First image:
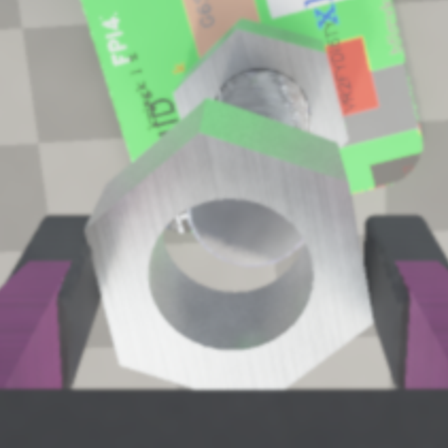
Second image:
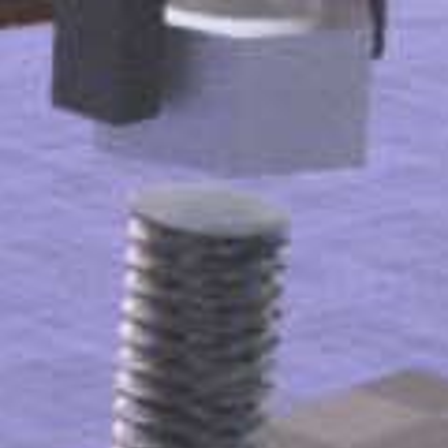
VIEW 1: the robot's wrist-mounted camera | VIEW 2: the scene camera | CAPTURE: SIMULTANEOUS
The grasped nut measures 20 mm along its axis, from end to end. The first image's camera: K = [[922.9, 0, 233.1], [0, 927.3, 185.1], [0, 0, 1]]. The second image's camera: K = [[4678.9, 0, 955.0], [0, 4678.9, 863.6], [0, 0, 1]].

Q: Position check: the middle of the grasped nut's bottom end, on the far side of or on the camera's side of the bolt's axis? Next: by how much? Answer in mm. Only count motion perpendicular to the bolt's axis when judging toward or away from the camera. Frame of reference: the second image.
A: 1.9 mm to the far side
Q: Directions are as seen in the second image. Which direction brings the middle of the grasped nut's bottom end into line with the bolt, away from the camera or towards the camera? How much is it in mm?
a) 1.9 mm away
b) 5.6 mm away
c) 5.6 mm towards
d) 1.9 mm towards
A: d
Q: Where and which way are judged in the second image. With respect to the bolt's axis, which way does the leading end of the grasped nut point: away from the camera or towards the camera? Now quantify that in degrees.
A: 0.6° away
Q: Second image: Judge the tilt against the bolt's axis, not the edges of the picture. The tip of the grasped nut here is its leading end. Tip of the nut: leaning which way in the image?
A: Right
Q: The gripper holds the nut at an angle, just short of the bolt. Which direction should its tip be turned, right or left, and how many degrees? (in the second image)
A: Left, 2.1 degrees
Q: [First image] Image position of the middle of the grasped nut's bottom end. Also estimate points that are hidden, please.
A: (233, 225)
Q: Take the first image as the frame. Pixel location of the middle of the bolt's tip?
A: (250, 207)
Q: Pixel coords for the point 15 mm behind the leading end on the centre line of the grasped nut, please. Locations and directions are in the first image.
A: (231, 262)
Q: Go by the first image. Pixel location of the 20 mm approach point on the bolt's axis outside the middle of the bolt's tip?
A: (246, 249)
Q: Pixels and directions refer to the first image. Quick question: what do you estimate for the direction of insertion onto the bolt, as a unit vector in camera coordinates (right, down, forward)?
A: [0.05, -0.31, 0.95]
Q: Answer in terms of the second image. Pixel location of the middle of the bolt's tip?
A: (211, 203)
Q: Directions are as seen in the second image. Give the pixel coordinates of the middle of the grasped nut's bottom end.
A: (227, 138)
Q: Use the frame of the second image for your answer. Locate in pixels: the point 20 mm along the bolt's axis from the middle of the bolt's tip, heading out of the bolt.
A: (223, 68)
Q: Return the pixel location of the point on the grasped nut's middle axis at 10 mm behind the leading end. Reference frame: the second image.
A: (231, 70)
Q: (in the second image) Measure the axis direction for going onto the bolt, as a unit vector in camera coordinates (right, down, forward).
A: [-0.15, 0.92, 0.37]
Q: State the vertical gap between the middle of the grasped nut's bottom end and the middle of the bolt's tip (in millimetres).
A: 9.3
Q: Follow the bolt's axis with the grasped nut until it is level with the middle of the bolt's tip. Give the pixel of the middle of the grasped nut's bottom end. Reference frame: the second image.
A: (222, 200)
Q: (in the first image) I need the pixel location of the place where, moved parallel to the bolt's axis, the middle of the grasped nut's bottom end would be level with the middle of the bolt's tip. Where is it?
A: (236, 206)
